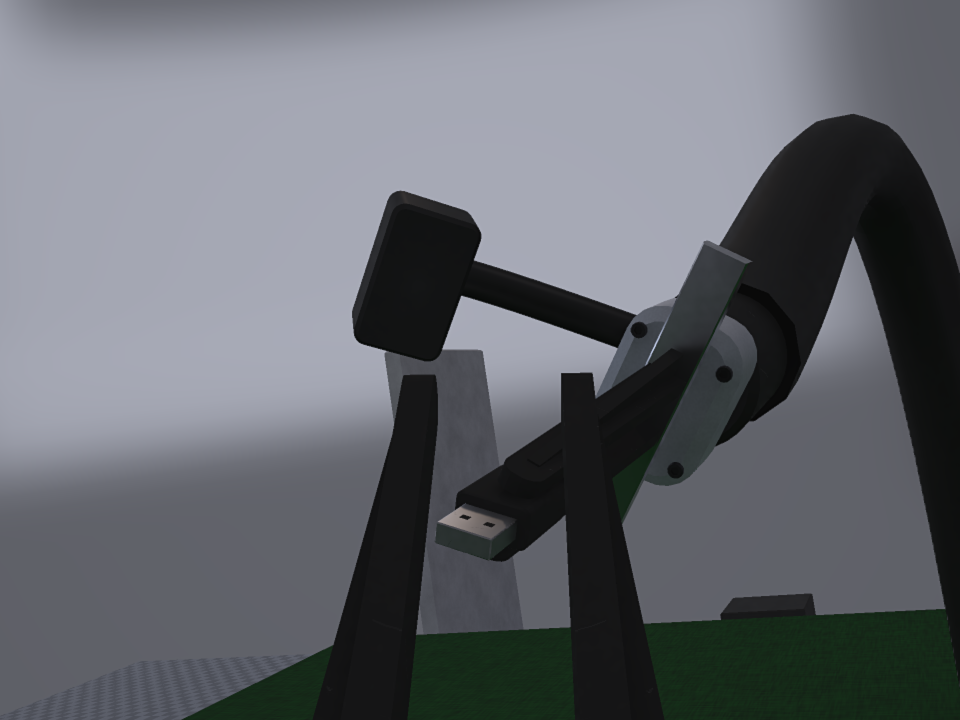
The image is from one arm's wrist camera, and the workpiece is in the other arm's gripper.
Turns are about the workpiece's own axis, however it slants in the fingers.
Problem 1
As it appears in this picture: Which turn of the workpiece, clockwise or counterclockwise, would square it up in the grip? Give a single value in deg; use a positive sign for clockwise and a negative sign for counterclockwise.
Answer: 15.9

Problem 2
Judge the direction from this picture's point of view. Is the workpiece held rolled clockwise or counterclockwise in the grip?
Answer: counterclockwise
